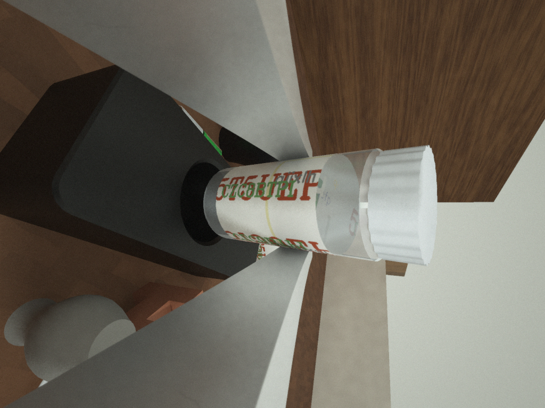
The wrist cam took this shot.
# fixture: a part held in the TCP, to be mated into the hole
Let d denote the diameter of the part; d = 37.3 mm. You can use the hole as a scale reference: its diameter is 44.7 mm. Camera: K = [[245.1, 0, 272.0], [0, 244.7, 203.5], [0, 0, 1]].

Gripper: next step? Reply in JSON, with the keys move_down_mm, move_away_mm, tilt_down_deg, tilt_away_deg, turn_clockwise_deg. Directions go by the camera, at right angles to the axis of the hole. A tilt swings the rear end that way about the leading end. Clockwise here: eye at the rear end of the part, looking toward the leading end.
{"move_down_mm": -0.6, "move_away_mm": 1.6, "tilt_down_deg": 0, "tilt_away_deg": 19, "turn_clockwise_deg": 0}
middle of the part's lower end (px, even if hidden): [231, 203]
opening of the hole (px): [211, 202]
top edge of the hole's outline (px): [211, 162]
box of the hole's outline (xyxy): [183, 162, 232, 242]
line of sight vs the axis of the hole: 54°
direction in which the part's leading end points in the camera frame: [-0.76, -0.01, 0.65]
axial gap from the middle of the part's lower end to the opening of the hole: 14 mm
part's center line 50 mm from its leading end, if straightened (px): [325, 203]
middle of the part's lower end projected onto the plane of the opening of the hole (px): [209, 203]
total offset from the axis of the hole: 2 mm
